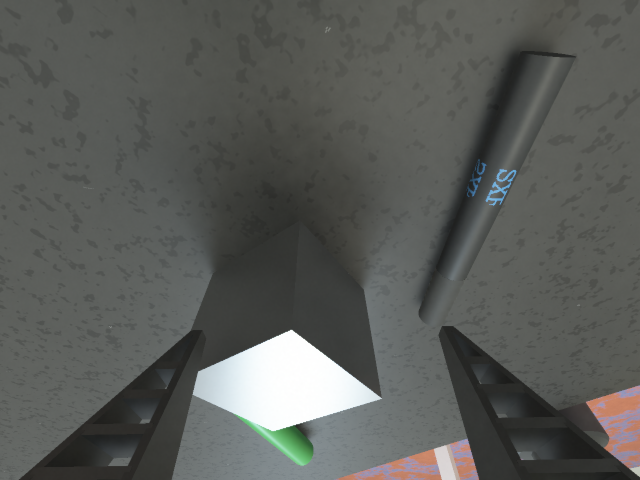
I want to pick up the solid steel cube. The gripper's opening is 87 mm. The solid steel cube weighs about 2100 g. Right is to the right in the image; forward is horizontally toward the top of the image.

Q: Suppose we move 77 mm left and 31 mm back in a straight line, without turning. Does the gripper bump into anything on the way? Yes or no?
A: Yes
